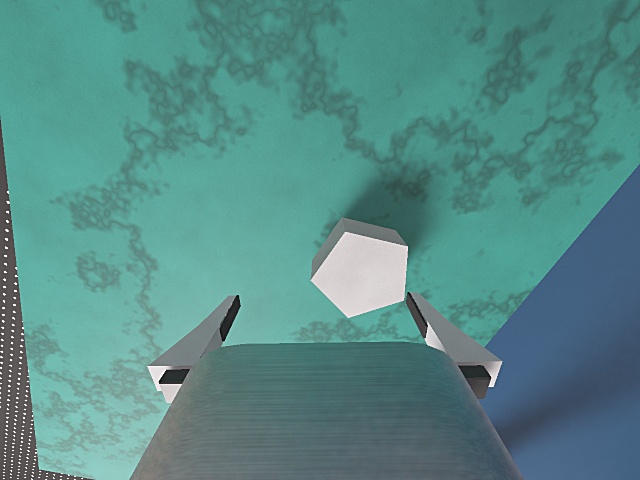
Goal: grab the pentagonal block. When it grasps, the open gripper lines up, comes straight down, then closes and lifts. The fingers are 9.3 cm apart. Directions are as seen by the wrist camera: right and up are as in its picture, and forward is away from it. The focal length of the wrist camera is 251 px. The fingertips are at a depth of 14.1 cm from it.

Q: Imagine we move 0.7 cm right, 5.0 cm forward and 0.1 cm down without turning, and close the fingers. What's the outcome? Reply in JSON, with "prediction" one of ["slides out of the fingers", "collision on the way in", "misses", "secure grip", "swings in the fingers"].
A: {"prediction": "collision on the way in"}

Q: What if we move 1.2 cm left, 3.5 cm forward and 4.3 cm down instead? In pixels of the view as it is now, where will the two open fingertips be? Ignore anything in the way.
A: [238, 349] and [371, 347]

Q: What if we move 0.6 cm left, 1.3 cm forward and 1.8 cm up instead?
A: [236, 265] and [388, 262]

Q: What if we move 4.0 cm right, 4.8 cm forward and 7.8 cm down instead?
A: [313, 388] and [437, 386]

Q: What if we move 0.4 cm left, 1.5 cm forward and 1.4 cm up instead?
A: [240, 271] and [390, 268]

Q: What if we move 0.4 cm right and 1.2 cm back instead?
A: [241, 305] and [422, 302]

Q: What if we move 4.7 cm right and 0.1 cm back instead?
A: [323, 300] and [492, 298]

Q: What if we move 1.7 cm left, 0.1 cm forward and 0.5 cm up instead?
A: [210, 292] and [375, 289]
